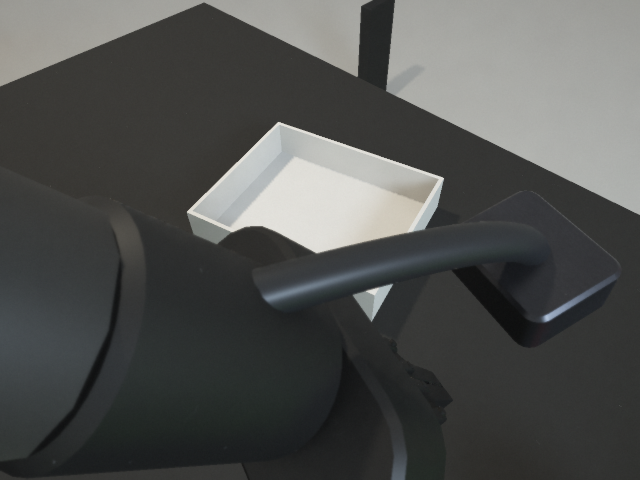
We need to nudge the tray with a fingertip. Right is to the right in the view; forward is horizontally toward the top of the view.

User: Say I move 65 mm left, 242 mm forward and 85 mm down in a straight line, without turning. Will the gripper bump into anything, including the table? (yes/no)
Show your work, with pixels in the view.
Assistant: Path of the gripper's tip: (432, 393) to (321, 202)
Height above the table: 113 mm to 28 mm
Nothing is in the way.
Answer: no
